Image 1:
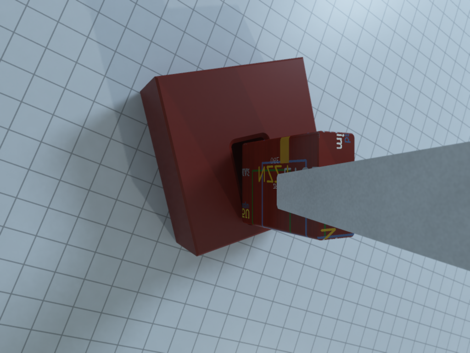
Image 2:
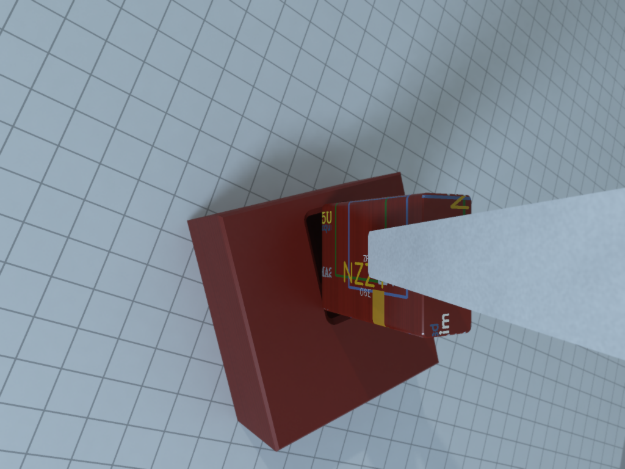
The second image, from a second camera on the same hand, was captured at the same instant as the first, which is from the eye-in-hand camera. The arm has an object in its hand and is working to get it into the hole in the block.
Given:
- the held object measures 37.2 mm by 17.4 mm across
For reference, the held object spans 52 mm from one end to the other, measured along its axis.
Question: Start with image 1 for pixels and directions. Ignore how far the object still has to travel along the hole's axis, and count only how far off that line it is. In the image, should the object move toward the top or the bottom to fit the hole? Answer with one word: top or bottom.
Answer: top
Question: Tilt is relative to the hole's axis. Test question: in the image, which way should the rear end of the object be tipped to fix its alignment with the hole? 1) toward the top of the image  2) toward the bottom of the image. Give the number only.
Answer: 2
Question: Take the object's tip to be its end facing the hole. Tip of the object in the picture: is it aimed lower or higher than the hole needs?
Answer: lower
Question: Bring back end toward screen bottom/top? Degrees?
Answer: Toward screen bottom, 2°
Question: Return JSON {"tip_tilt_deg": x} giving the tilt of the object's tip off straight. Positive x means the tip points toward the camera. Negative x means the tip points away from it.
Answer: {"tip_tilt_deg": 3}
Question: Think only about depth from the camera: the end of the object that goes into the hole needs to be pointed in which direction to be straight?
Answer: Away from the camera
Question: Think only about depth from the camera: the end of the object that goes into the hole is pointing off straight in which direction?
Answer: Toward the camera
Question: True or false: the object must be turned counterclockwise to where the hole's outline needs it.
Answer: True
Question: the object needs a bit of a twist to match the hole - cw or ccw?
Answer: ccw
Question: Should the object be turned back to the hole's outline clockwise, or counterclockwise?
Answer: counterclockwise
